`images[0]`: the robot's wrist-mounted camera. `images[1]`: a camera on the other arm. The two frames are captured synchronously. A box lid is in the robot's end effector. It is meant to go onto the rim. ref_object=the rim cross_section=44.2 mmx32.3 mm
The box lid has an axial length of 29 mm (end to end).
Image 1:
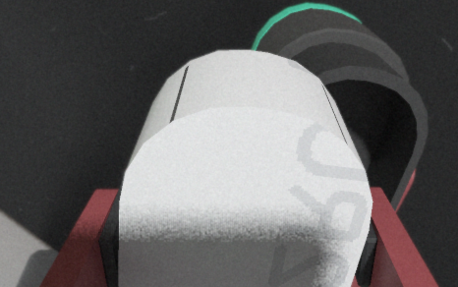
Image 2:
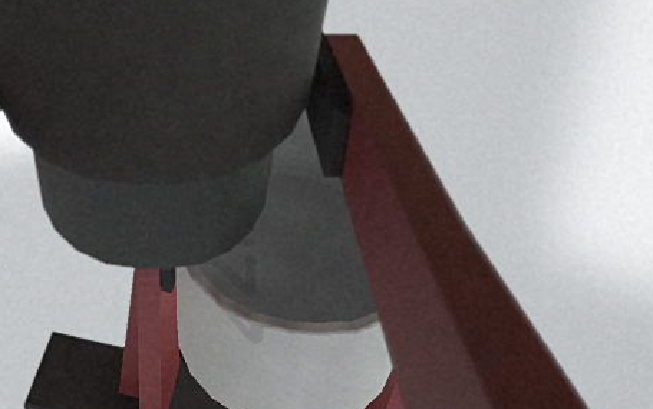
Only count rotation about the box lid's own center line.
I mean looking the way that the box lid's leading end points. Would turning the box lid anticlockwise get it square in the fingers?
Yes
